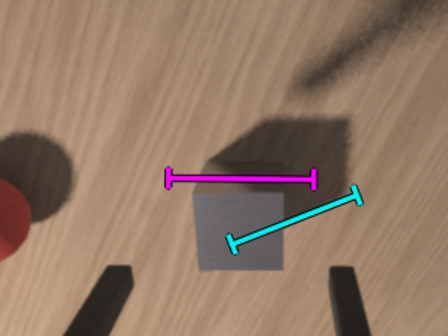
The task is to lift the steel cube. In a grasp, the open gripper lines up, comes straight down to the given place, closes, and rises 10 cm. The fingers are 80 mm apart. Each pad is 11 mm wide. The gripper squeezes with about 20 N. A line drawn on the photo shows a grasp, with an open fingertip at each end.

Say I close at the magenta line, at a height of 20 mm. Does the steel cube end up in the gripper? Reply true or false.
true
